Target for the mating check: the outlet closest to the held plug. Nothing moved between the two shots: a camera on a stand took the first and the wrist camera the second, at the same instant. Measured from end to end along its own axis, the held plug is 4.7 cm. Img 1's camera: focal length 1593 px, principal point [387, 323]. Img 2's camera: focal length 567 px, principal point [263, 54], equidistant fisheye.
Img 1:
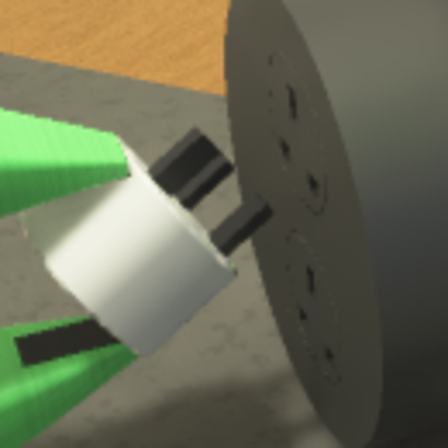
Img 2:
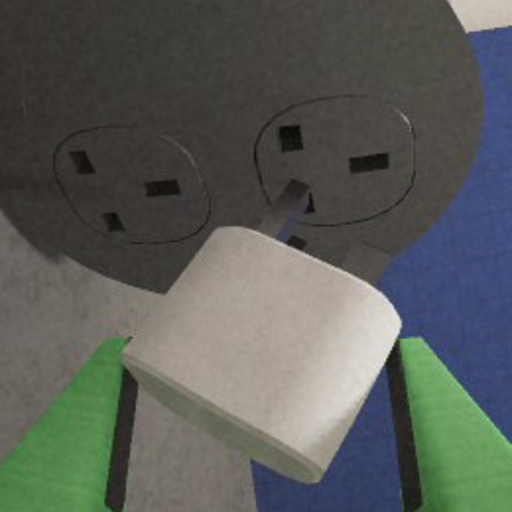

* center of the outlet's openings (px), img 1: [295, 133]
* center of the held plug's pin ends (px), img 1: [225, 157]
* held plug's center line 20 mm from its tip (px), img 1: [164, 213]
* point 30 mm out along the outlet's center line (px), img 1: [177, 159]
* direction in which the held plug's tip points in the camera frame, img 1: [0.74, -0.67, 0.00]
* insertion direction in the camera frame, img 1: [0.93, -0.24, 0.27]
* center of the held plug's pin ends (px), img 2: [340, 236]
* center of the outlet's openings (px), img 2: [337, 167]
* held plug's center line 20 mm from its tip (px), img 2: [294, 313]
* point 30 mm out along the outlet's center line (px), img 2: [351, 274]
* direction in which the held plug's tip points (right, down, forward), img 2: [0.51, -0.58, 0.63]
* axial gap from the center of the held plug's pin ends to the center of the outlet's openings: 19 mm
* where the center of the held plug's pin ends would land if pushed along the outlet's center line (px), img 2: [332, 174]
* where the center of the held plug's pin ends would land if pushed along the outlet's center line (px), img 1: [298, 140]
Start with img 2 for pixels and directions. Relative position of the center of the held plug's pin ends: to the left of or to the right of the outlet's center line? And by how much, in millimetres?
left, 1 mm
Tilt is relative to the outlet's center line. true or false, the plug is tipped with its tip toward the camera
true
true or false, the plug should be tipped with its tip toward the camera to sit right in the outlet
false
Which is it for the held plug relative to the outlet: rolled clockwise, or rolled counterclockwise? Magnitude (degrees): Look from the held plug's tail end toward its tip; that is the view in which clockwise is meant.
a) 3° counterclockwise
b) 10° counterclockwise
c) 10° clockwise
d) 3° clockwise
c
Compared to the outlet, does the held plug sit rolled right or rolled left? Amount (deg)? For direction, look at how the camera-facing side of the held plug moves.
right, 10°
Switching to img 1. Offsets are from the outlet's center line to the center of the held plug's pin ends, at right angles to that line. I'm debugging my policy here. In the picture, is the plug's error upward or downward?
Downward
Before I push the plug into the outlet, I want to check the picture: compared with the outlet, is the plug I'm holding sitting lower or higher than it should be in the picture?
lower
